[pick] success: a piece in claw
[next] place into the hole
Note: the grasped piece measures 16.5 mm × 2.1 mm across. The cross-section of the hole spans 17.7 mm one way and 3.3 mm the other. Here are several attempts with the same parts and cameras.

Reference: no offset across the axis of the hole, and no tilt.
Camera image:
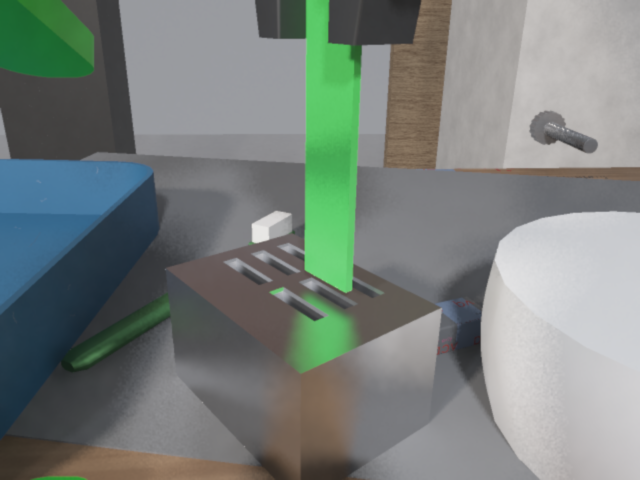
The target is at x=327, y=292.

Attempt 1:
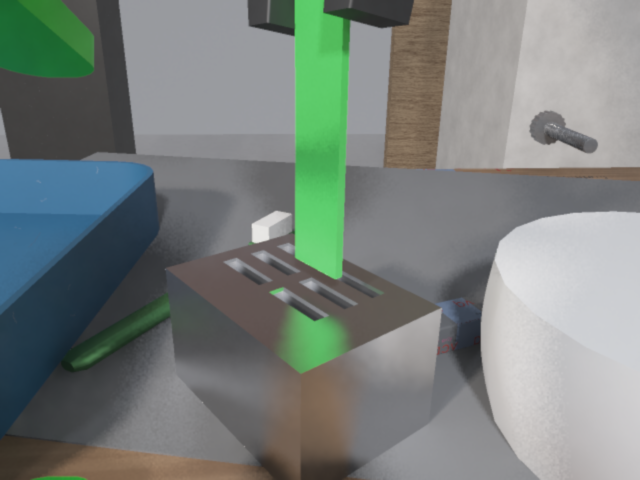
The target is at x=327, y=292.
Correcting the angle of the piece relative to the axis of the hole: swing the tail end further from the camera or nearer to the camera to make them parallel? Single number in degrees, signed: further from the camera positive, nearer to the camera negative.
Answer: 0
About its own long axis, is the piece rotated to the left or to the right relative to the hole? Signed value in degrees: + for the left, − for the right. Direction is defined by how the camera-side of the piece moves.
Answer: 0
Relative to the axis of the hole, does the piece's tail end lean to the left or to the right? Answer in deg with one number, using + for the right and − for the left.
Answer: 0
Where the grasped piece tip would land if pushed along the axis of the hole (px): x=317, y=289
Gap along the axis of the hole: 6.5 mm

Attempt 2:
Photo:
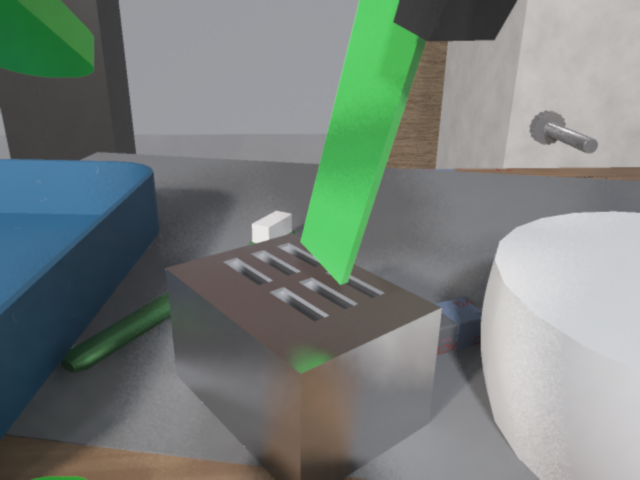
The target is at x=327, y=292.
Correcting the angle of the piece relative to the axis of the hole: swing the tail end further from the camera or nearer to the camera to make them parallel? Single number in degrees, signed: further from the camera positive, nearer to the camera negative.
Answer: 14
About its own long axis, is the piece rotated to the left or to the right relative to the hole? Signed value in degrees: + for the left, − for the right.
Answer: 2
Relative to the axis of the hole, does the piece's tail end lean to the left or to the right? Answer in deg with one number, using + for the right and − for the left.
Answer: 12
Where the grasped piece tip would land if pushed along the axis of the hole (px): x=322, y=313
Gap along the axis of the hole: 13.9 mm

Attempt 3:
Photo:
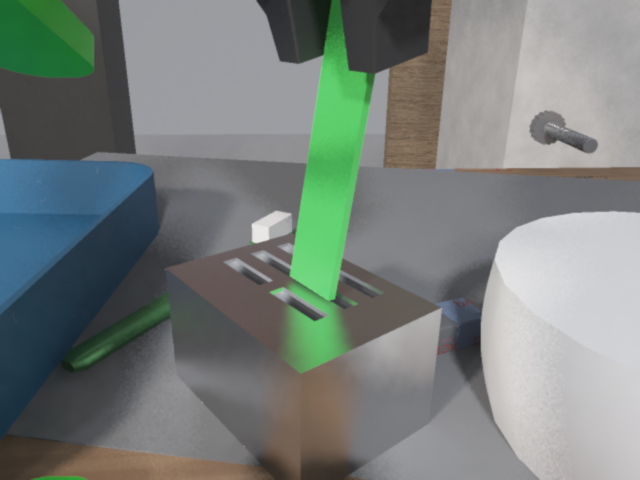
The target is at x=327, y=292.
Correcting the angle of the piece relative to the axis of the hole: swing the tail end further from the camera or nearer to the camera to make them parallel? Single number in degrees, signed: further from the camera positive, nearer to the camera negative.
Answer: -4
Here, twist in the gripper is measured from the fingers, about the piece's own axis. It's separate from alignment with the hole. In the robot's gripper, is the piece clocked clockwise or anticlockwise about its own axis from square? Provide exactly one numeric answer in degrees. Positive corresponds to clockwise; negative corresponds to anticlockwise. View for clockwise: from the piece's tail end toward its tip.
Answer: 0
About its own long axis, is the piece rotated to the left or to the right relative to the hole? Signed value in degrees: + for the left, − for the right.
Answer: 0
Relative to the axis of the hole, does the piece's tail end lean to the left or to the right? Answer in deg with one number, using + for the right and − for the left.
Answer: 8
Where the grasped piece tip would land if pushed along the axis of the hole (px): x=311, y=289
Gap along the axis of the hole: 0.5 mm

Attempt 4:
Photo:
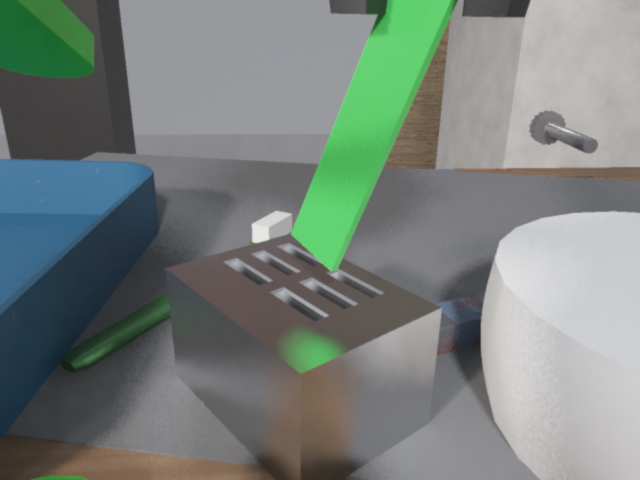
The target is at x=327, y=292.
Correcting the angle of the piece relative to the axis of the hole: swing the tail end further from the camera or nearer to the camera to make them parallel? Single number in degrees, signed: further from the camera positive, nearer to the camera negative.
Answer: 4
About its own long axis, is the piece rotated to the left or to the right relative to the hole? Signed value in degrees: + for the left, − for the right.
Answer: -2
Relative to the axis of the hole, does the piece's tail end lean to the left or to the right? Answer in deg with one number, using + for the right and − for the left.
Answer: 20
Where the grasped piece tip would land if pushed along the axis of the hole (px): x=312, y=297
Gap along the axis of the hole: 12.7 mm

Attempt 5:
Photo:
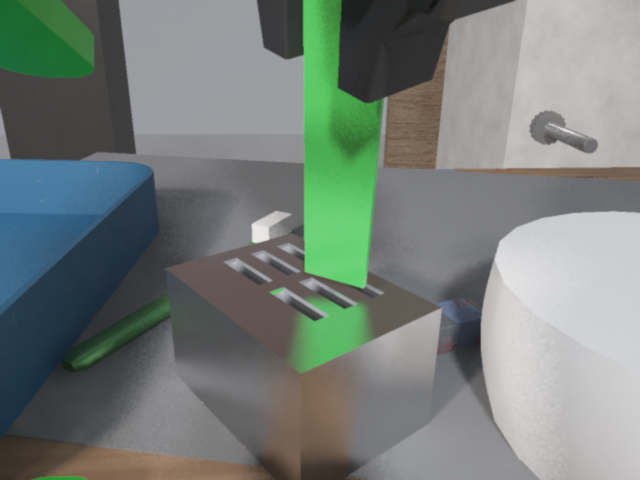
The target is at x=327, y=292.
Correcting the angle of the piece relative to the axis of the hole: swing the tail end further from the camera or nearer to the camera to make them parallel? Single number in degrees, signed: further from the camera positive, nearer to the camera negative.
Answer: 18
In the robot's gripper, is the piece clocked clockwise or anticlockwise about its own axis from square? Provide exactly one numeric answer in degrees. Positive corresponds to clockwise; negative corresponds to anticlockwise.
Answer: -30
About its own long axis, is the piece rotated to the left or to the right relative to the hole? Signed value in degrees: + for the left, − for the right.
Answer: -30
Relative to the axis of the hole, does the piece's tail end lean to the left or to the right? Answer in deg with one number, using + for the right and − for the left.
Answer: 1
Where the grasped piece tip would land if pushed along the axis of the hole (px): x=334, y=289
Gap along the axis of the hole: 3.6 mm

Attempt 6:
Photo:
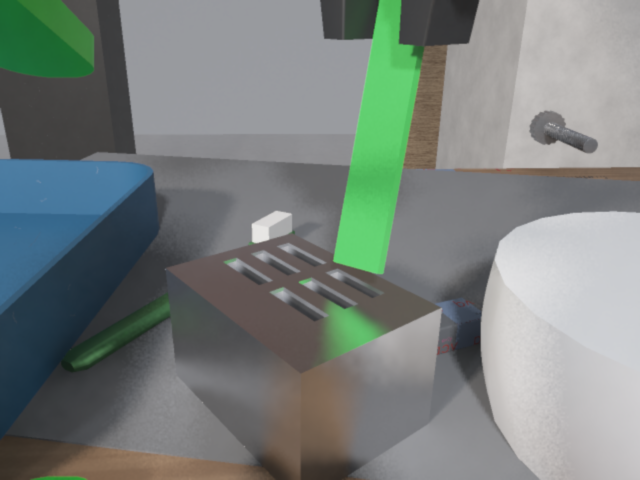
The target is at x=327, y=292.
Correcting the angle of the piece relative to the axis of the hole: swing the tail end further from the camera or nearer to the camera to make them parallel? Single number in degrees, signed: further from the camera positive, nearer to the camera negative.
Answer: -20
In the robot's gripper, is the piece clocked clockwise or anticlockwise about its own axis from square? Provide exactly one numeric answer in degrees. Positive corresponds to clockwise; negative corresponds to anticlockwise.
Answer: 2
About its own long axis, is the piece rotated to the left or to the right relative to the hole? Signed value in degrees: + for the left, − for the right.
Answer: 0
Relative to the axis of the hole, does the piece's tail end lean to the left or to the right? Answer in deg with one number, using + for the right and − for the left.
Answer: 8
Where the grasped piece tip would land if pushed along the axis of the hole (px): x=356, y=290
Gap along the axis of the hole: 6.7 mm
